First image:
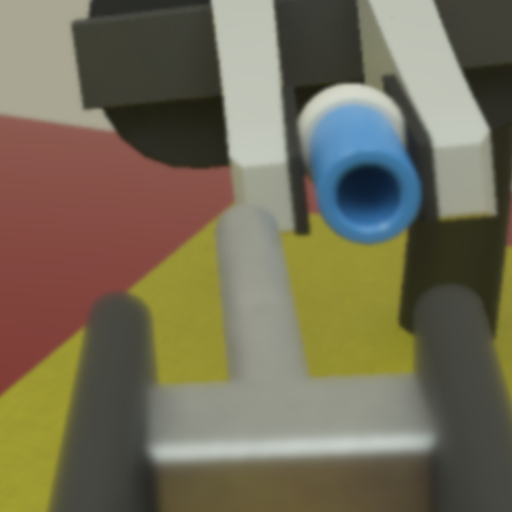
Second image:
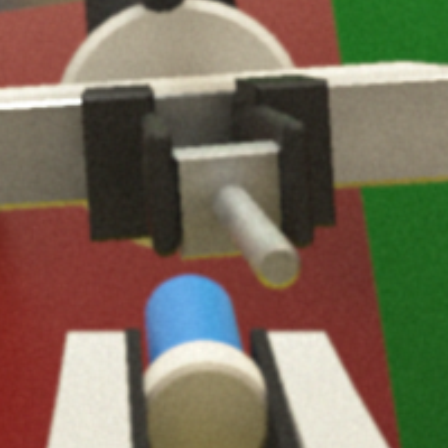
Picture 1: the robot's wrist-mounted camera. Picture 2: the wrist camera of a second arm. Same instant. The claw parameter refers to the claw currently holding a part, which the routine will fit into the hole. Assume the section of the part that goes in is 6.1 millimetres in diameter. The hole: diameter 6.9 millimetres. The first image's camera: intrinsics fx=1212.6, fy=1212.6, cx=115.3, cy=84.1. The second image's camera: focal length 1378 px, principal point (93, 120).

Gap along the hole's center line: 12.1 mm
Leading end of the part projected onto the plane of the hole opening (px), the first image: (247, 195)
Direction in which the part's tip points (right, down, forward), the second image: [0.06, 0.15, -0.99]
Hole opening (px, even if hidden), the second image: (188, 315)
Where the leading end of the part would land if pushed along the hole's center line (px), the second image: (291, 304)
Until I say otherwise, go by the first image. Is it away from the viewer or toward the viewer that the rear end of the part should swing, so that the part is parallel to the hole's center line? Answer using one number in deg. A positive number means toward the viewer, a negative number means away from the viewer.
7.9
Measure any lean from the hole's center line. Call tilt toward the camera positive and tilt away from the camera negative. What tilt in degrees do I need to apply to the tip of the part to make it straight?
-7.9°
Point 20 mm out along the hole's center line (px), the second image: (179, 254)
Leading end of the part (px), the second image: (279, 266)
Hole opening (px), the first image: (368, 196)
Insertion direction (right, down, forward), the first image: [0.12, -0.19, 0.97]
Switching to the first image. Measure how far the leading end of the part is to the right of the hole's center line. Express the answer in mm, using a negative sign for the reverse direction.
-12.6
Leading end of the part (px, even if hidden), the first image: (246, 230)
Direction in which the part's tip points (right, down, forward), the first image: [0.04, -0.32, 0.95]
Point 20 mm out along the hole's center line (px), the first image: (387, 260)
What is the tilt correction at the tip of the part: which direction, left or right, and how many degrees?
Right, 3.4°
